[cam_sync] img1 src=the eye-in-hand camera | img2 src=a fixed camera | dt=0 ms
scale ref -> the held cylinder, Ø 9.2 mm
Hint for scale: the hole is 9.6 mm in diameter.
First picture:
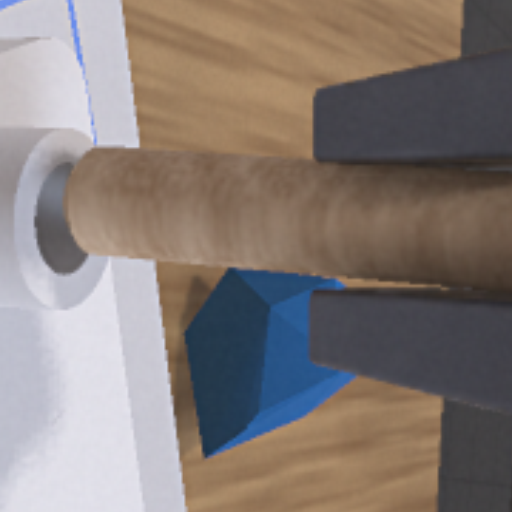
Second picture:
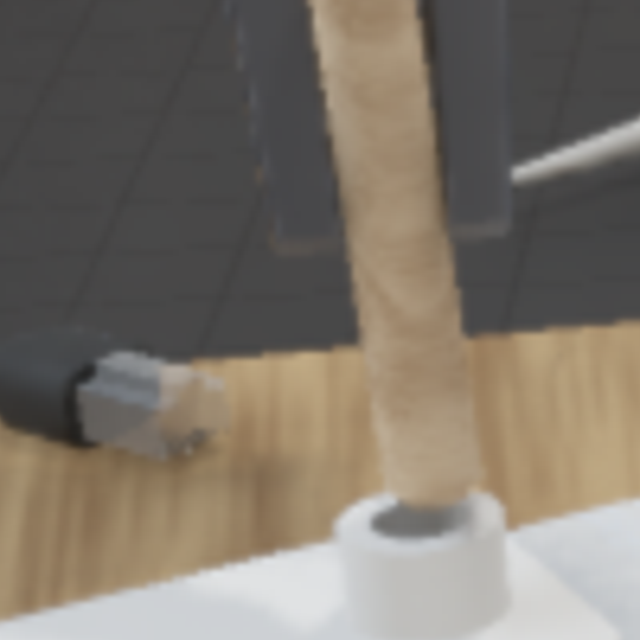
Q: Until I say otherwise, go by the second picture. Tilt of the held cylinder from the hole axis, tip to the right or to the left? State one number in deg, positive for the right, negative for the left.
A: +2.3

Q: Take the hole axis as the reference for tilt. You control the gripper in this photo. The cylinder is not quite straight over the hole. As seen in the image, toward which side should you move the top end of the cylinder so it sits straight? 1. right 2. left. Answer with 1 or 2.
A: 1

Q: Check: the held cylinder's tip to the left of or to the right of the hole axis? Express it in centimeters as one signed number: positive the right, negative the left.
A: +0.2

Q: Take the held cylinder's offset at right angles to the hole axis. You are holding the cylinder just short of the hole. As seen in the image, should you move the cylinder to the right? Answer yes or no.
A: No
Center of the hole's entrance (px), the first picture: [66, 218]
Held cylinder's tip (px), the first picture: [84, 199]
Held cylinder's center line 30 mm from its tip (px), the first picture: [414, 224]
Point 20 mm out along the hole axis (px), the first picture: [280, 226]
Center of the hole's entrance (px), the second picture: [420, 519]
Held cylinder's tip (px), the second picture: [435, 495]
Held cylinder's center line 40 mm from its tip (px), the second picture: [376, 89]
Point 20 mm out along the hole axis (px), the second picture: [399, 320]
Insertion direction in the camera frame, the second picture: [0.05, 0.92, 0.40]
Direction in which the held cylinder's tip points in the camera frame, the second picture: [0.09, 0.92, 0.39]
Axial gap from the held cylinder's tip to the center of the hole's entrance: 0.2 cm
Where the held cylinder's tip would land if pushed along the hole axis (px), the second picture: [437, 515]
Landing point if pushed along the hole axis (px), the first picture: [64, 198]

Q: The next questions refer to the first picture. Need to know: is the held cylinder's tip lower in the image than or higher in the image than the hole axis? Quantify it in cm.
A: Higher, 0.2 cm

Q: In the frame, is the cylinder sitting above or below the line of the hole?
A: Above
